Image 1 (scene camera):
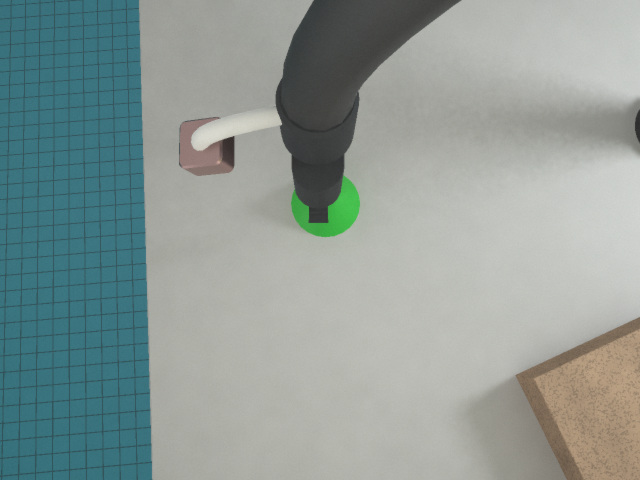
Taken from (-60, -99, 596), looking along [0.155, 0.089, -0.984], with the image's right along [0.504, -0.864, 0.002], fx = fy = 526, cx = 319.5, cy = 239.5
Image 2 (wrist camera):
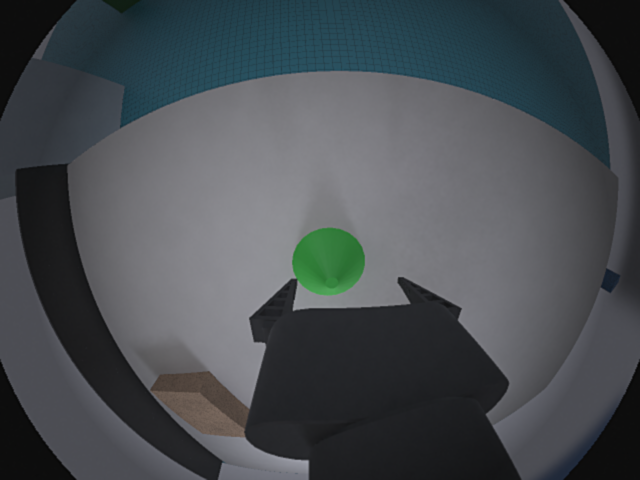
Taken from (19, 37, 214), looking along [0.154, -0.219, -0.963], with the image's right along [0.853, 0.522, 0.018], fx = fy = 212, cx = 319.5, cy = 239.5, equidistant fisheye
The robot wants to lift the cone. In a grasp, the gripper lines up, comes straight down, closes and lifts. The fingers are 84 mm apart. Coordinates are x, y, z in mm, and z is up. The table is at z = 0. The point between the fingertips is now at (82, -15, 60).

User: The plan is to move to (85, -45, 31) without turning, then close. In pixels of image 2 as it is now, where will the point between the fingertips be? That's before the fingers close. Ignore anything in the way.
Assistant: (330, 292)

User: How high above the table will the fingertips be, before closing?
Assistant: 31 mm

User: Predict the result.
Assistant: A finger catches its edge, and pushes it aside.

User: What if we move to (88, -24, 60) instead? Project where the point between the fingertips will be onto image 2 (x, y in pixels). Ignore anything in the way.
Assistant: (349, 292)

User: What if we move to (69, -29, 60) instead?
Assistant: (326, 287)

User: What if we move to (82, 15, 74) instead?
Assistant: (375, 256)

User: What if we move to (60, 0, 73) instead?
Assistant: (337, 259)
